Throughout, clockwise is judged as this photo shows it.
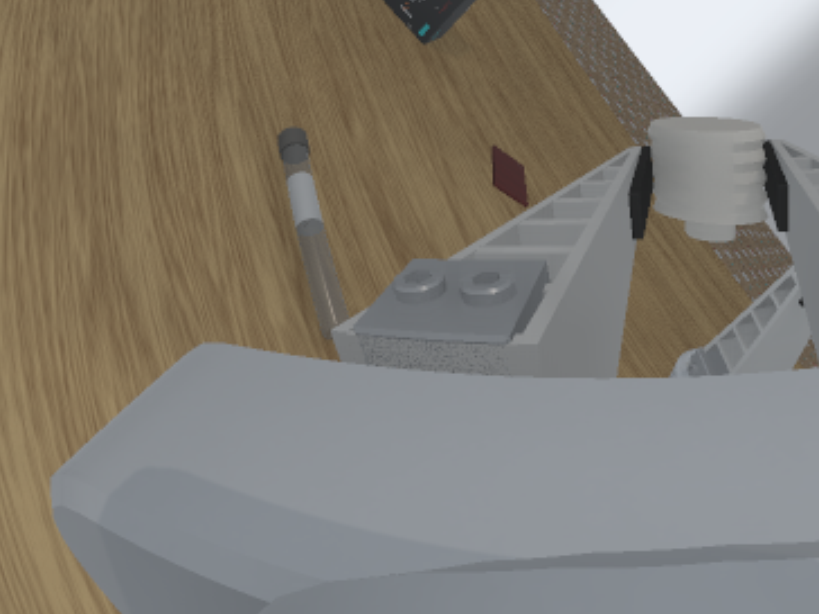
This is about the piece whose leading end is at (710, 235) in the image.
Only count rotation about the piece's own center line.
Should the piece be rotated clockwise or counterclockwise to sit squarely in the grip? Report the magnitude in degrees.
counterclockwise, 27°
